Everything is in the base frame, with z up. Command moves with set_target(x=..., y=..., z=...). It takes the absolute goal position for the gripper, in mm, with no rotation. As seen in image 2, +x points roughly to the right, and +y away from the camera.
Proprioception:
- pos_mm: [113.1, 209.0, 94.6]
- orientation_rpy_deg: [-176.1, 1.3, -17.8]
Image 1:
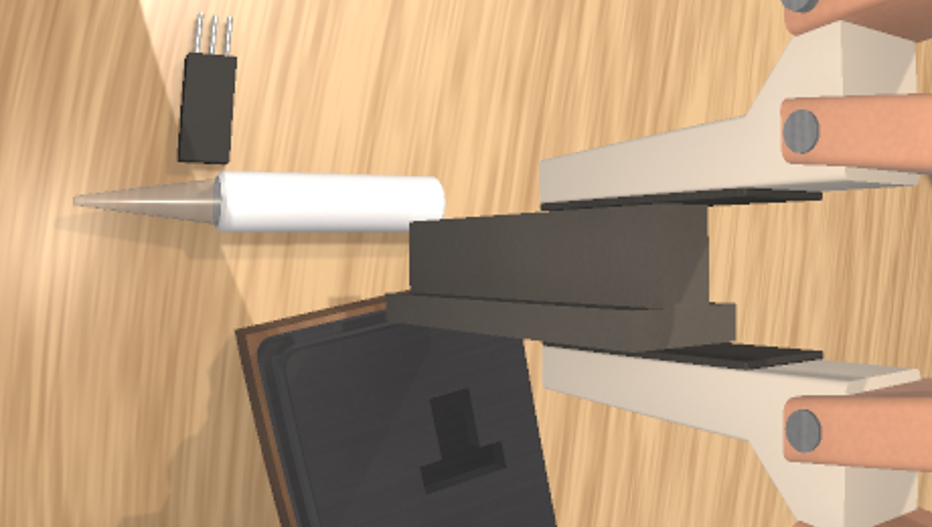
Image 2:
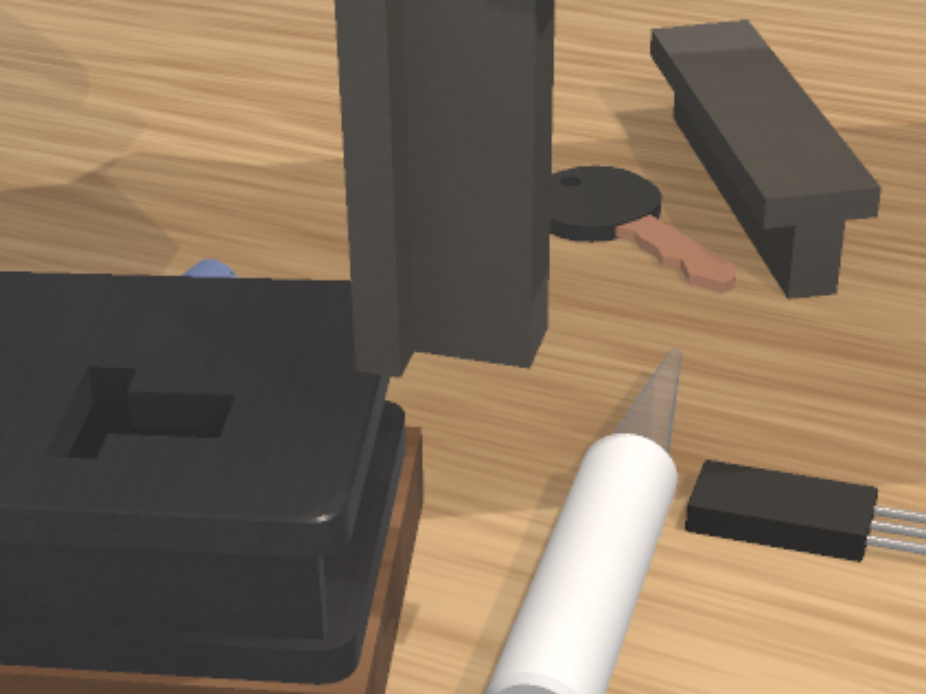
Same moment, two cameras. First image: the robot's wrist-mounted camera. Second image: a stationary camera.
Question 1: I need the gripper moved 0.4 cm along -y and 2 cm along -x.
set_target(x=93.1, y=205.0, z=94.6)
